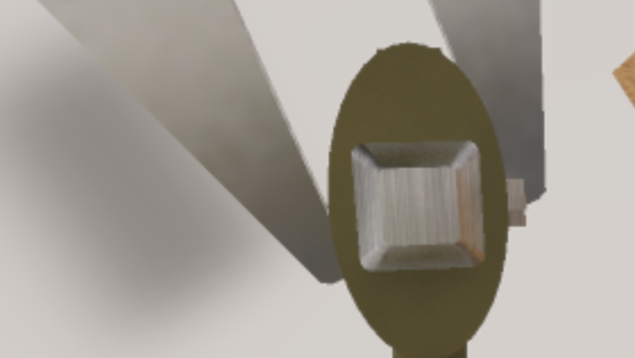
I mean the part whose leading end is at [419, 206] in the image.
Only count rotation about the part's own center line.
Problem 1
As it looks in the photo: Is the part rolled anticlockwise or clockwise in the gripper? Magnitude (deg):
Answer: clockwise, 20°
